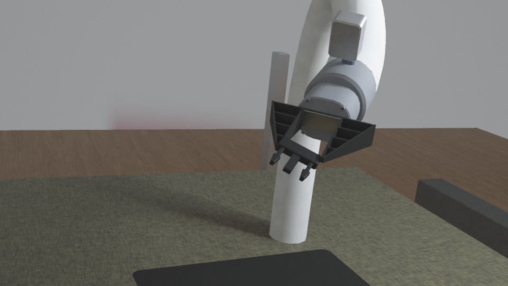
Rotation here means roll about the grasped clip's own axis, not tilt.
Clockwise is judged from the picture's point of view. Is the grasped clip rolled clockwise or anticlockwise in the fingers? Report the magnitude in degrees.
Clockwise, 15°

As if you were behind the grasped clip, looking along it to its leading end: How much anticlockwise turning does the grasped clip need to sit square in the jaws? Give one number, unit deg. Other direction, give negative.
-15

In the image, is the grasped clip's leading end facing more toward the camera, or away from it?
Toward

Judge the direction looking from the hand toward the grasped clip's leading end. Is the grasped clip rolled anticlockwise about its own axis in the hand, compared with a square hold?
Yes

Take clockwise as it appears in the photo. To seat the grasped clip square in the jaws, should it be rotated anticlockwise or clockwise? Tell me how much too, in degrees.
Anticlockwise, 15°
